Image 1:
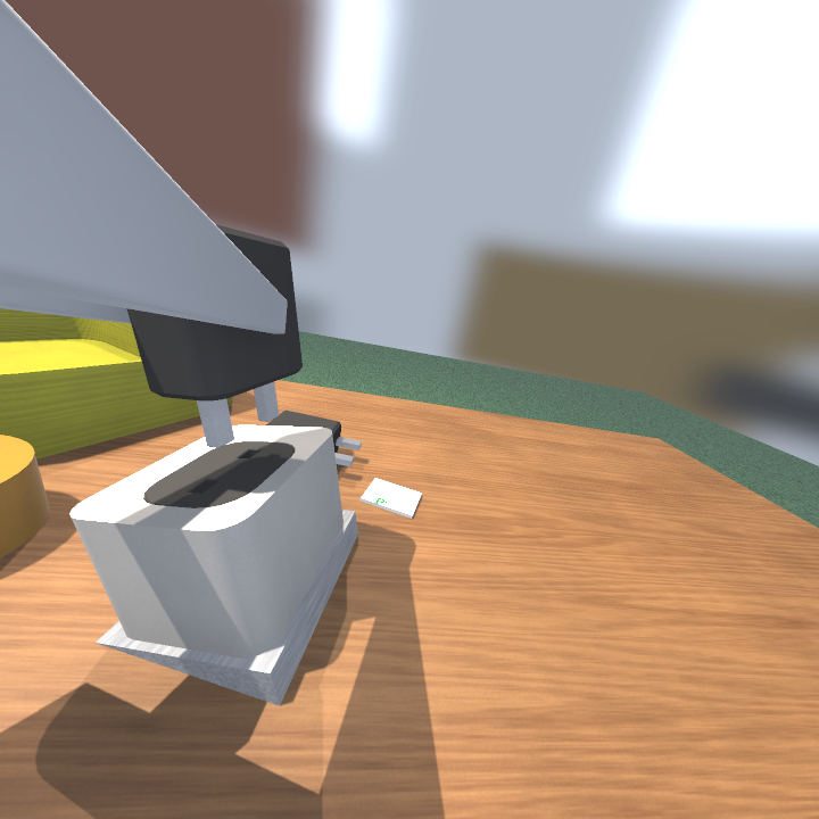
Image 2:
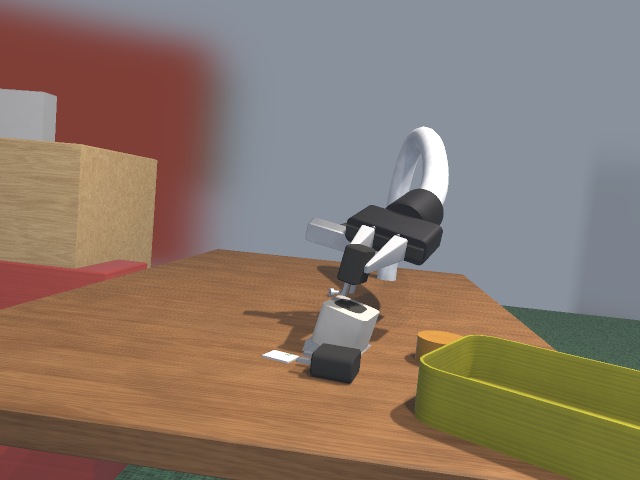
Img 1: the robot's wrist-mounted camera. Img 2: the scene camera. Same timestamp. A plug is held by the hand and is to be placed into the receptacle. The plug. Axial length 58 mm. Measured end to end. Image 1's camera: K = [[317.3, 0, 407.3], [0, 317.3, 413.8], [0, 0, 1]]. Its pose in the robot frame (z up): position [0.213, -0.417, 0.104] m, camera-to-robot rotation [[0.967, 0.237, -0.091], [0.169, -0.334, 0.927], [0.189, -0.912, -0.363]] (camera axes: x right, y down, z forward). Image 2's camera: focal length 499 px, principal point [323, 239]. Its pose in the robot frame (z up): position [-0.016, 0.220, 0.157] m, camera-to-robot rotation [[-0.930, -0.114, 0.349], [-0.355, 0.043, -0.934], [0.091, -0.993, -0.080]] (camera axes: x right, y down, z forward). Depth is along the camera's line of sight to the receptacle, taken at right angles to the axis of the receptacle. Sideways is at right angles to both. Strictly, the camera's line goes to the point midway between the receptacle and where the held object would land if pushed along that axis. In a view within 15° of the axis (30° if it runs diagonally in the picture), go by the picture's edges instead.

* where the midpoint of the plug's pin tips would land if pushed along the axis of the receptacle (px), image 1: [254, 463]
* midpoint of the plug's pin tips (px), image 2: [347, 294]
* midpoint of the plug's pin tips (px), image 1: [247, 430]
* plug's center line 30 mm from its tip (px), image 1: [230, 338]
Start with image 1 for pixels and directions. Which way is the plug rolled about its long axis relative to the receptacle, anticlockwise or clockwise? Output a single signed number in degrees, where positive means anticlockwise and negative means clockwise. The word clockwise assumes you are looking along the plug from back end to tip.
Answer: -5
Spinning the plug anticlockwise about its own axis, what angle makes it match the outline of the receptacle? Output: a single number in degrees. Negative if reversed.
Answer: 5
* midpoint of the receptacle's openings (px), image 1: [228, 468]
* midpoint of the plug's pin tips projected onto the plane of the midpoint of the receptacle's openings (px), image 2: [344, 304]
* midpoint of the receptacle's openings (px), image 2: [350, 305]
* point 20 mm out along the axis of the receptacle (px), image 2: [356, 289]
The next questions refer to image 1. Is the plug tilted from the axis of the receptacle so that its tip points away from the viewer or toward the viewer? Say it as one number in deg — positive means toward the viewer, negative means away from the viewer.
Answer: -1
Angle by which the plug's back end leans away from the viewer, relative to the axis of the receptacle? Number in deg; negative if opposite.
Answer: -1
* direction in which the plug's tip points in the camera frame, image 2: [-0.27, 0.95, 0.14]
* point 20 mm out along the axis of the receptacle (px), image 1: [214, 412]
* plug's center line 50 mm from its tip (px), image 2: [359, 253]
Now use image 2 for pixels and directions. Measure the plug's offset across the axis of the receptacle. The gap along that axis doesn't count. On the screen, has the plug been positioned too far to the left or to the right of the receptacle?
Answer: It has been positioned too far to the left.
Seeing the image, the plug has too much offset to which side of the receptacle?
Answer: The left
